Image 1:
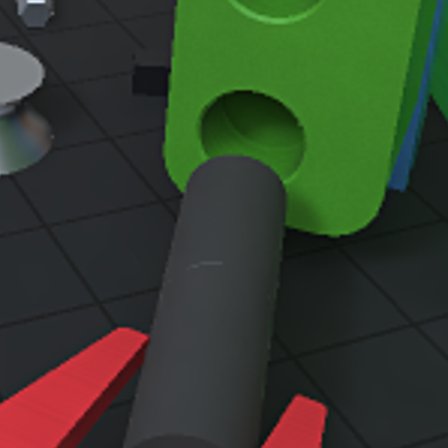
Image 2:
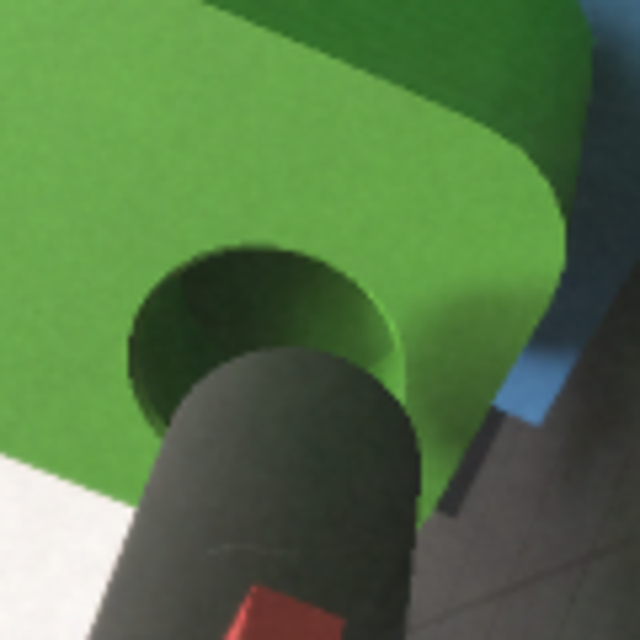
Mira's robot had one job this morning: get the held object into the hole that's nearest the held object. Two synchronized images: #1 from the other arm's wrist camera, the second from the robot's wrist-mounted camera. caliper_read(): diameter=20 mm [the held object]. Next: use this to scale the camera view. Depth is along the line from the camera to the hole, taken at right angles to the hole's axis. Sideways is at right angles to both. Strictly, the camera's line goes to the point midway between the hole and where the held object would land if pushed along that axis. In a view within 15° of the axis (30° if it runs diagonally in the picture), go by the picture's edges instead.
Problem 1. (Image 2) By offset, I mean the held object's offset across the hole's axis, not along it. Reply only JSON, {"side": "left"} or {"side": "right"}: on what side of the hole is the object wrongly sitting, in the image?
{"side": "right"}
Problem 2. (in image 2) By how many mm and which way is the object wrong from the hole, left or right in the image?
5 mm right
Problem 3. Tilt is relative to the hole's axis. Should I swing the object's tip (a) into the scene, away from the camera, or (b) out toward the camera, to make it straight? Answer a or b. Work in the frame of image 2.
b
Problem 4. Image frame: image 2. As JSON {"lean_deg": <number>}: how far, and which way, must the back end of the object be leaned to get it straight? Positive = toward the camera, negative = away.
{"lean_deg": -10}
